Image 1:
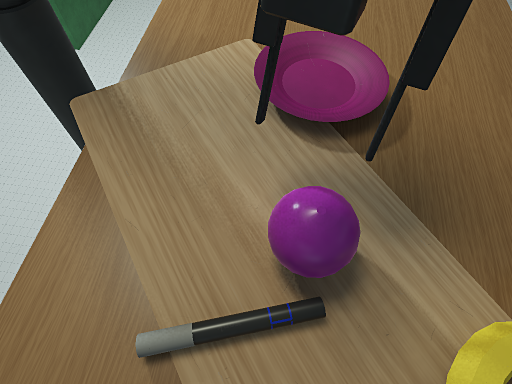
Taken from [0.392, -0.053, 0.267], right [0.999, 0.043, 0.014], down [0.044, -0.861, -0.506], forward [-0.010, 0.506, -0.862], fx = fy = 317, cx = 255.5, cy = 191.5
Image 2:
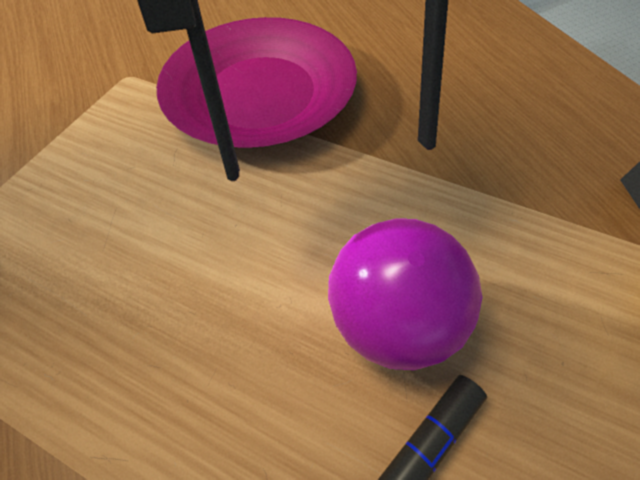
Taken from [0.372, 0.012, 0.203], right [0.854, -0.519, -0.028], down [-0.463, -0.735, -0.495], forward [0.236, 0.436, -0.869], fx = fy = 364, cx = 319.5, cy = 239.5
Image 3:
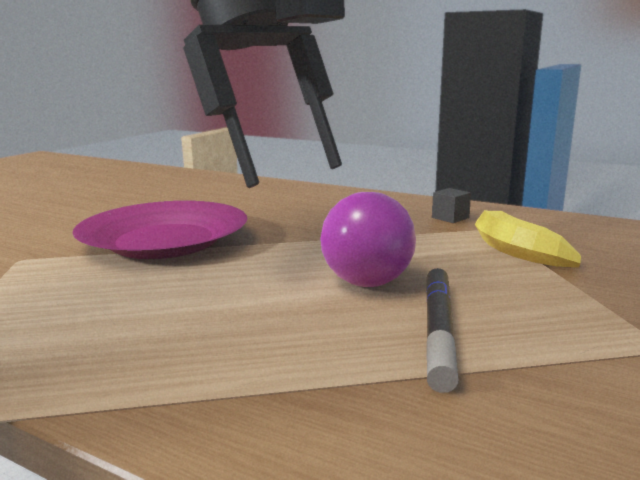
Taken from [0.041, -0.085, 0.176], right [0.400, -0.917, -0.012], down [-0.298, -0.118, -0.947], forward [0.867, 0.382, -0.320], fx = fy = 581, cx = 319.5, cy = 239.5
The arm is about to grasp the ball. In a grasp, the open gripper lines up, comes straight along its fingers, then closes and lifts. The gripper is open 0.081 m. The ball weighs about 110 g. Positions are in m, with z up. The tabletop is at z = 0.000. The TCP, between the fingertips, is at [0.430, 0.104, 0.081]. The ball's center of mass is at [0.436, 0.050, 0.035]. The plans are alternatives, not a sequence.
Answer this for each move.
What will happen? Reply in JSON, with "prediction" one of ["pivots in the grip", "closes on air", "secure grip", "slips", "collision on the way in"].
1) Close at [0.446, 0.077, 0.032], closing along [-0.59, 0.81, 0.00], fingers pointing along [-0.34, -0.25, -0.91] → {"prediction": "collision on the way in"}
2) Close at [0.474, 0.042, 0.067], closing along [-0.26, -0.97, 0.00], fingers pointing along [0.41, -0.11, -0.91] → {"prediction": "closes on air"}
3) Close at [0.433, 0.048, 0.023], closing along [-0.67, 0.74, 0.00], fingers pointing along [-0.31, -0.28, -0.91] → {"prediction": "secure grip"}
